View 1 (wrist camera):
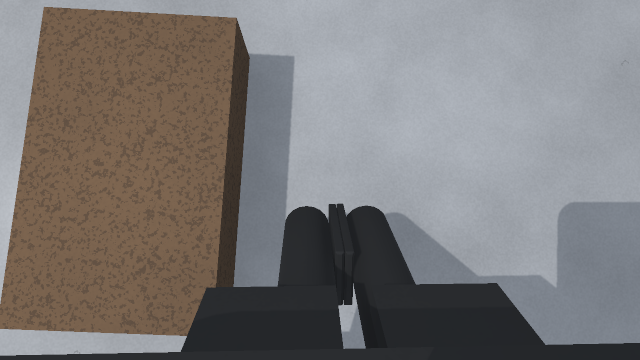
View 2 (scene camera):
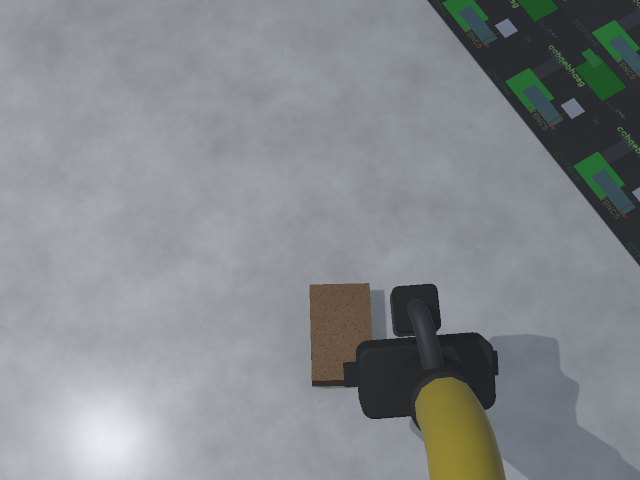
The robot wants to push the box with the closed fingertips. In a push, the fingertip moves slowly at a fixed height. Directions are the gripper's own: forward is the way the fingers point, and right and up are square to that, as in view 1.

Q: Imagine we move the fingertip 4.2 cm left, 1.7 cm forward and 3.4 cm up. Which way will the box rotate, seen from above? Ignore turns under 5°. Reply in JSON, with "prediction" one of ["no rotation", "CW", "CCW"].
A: {"prediction": "CCW"}
